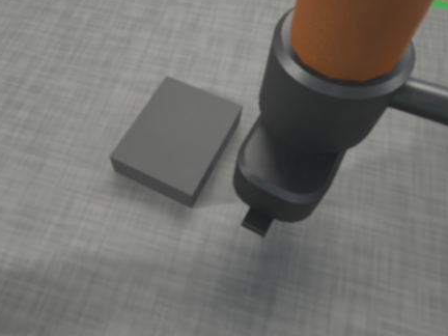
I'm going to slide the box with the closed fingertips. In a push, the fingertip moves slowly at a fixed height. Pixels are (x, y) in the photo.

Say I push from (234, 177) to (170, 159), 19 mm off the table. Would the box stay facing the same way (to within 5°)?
No
